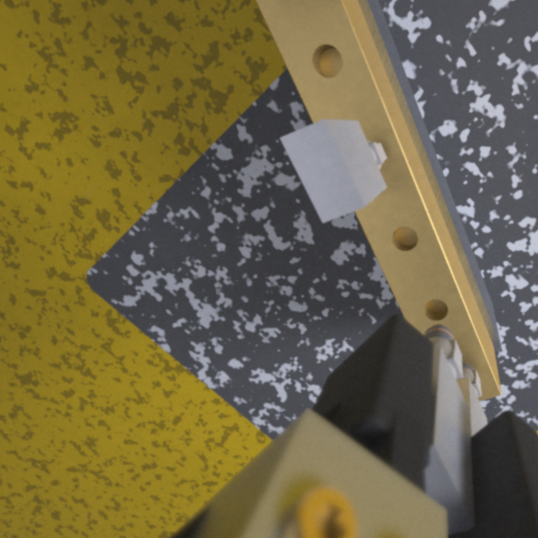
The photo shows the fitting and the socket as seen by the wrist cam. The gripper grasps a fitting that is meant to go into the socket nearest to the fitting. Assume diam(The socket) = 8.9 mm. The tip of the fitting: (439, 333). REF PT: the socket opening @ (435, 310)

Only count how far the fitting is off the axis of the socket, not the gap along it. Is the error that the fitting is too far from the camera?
No

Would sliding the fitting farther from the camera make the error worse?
No
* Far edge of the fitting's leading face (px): (438, 342)
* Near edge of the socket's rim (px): (436, 299)
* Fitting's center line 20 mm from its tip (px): (435, 383)
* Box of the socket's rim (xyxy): [423, 299, 448, 320]
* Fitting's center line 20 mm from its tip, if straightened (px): (435, 383)
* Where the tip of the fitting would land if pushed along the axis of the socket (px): (442, 291)
